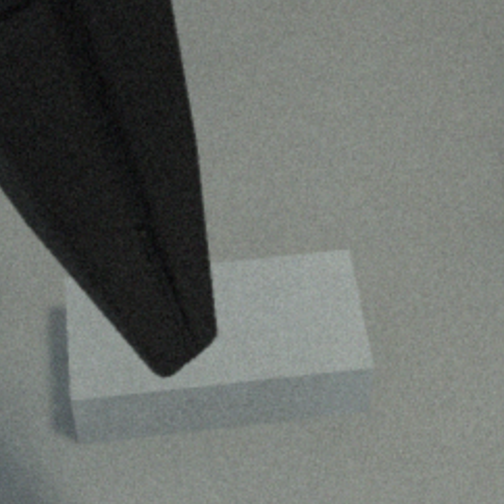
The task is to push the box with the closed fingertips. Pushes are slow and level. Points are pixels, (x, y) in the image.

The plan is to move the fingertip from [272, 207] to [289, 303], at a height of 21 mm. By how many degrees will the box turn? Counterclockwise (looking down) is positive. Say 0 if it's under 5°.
-18
